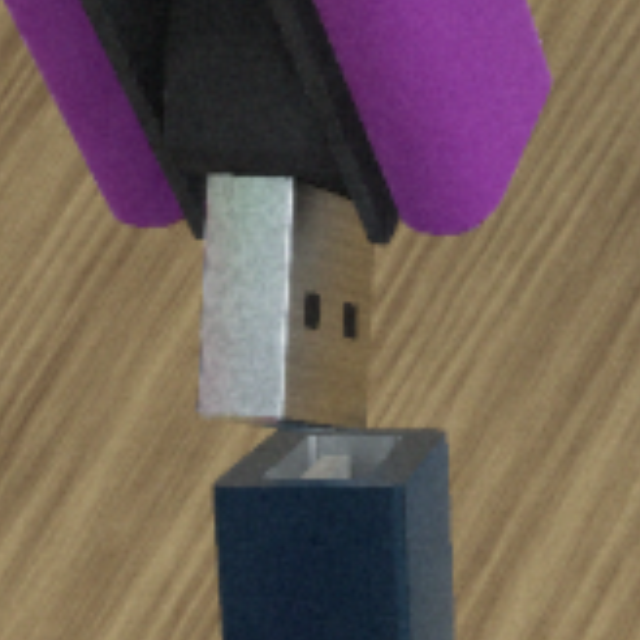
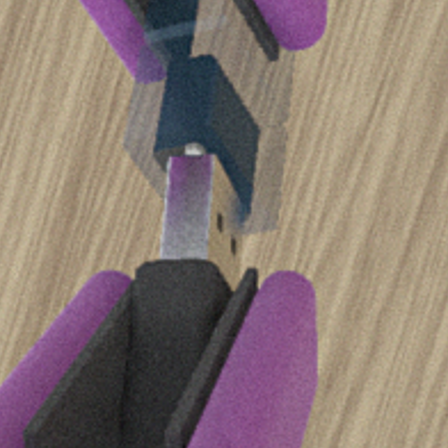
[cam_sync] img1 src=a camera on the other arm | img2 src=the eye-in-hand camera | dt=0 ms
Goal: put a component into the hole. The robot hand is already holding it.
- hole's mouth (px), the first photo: [336, 455]
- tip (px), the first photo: [284, 426]
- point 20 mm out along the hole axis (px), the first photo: [316, 59]
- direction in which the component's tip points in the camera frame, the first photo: [-0.06, 1.00, 0.07]
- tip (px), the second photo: [208, 182]
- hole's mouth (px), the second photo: [202, 187]
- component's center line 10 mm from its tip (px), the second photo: [200, 276]
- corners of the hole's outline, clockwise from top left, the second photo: [149, 152], [199, 142], [252, 220], [205, 229]
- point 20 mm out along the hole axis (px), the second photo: [178, 356]
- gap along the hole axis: 2.0 mm
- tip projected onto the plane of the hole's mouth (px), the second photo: [210, 167]
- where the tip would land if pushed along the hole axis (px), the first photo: [286, 464]
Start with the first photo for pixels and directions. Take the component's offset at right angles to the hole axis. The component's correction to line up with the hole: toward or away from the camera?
Away
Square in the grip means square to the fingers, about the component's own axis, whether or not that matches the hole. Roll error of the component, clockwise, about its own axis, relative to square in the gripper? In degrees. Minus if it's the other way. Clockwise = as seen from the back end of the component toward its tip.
-6
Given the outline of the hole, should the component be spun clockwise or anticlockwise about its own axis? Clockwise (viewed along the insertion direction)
anticlockwise
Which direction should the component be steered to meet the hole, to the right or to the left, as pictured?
It should be steered to the right.
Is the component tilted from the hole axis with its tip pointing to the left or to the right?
left
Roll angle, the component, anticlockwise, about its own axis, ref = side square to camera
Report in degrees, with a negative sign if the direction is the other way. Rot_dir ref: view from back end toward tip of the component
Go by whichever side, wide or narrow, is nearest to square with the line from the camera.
-22
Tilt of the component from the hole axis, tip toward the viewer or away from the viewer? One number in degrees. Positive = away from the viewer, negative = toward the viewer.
-11
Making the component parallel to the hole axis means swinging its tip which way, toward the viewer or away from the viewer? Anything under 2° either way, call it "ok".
away
